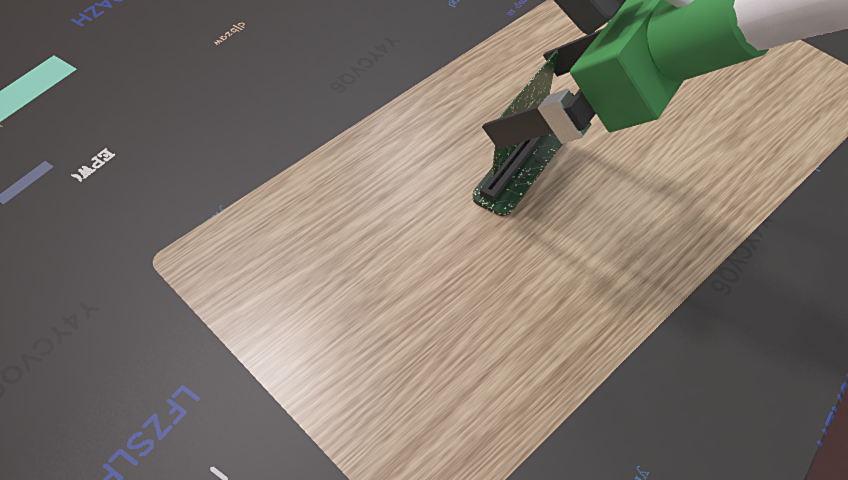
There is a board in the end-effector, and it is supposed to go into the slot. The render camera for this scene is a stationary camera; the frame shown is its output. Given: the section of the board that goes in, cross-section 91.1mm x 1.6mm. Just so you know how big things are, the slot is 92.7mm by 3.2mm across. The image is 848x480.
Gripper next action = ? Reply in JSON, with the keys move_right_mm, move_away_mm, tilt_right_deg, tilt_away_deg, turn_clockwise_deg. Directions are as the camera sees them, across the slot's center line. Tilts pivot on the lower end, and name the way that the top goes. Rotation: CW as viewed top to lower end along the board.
{"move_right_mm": -0.4, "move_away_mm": -0.1, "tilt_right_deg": 0, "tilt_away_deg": 0, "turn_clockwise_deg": 0}
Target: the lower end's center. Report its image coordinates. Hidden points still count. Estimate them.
[519, 141]
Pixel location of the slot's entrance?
[517, 154]
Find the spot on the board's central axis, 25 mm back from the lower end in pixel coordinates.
[523, 119]
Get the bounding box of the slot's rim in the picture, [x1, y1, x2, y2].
[488, 120, 544, 189]
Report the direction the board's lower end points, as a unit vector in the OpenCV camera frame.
[-0.02, 0.60, 0.80]
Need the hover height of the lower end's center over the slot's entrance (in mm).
15
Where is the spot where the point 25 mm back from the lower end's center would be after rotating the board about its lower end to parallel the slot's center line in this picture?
[523, 119]
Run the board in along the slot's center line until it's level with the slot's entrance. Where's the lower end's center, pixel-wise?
[518, 154]
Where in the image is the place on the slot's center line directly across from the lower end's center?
[519, 141]
